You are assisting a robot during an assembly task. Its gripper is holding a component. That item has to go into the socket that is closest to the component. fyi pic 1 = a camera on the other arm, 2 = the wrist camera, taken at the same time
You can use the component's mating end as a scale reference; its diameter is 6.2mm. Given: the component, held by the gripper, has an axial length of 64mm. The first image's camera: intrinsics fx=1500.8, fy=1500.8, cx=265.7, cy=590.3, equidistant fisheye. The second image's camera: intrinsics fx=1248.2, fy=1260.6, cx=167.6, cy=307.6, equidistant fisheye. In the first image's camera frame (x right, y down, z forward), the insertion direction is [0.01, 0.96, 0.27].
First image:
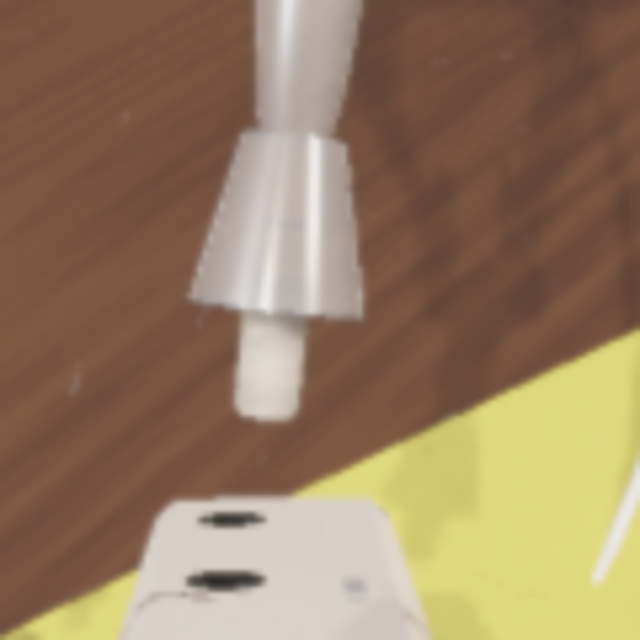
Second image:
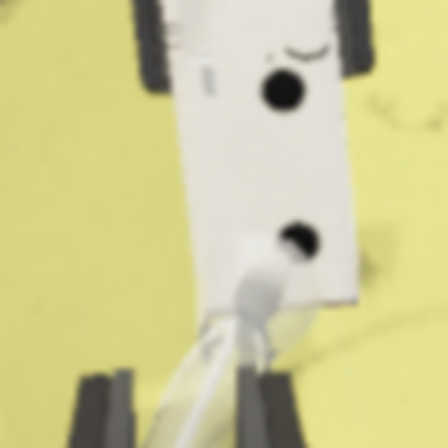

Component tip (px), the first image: (265, 415)
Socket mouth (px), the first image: (232, 519)
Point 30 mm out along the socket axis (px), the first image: (226, 218)
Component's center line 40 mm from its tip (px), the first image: (307, 11)
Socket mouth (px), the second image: (298, 242)
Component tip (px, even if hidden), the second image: (272, 265)
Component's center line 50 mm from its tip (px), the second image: (197, 431)
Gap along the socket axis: 10.6 mm
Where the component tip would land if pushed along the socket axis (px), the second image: (275, 242)
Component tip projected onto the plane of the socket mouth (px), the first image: (266, 519)
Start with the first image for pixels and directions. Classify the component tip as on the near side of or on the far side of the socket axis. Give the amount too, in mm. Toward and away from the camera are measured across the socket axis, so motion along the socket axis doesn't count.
Near side, 0.3 mm
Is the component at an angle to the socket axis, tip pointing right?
No
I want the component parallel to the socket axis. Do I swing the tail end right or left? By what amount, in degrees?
Left, 6.7°
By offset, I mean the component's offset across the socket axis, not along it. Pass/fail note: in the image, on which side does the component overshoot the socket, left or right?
Right
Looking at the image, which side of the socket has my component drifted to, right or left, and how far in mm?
Right, 3.4 mm
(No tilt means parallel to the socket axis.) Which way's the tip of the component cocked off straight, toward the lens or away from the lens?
Toward
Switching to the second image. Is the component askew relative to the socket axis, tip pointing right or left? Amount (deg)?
Right, 6.1°
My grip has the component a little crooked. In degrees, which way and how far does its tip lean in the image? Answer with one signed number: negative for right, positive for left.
-6.1°
